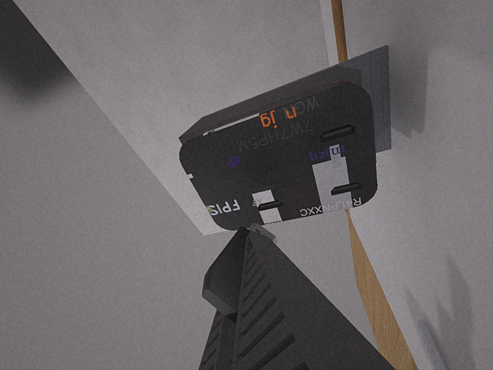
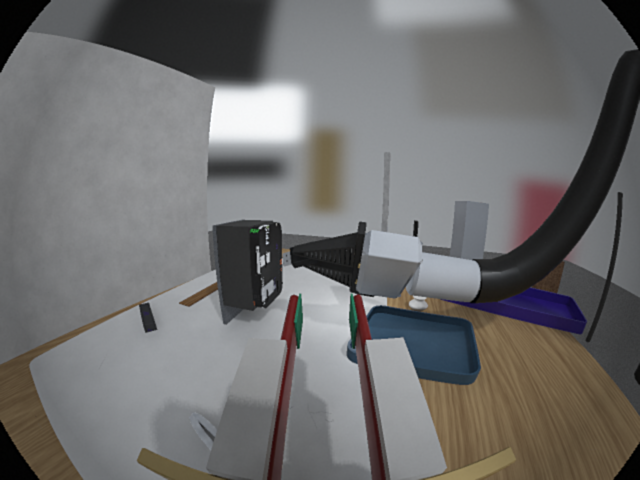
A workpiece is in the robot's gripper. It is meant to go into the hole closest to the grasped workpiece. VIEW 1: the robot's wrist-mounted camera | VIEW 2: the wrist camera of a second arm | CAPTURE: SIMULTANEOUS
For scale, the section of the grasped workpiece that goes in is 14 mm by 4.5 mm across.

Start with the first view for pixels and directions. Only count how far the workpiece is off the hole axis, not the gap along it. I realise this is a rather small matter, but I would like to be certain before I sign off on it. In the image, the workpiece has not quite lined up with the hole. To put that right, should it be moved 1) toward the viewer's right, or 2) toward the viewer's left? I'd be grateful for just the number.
1

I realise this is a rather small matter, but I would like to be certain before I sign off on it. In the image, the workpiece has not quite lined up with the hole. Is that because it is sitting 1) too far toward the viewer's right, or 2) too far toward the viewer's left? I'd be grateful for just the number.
2

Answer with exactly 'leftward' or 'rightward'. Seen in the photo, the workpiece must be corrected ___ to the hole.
rightward

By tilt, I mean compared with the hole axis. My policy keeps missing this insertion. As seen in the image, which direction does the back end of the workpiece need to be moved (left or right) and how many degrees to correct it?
Right, 19 degrees

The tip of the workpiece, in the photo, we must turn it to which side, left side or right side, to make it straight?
left

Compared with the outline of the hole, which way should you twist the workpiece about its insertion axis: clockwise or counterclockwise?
Twist it counterclockwise.

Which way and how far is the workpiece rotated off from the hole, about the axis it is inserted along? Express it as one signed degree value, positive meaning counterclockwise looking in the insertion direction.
-44°

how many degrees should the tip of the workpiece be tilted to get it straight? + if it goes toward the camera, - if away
+3°

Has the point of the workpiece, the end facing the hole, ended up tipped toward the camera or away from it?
Away from it

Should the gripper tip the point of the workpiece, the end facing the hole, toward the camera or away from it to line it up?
Toward the camera
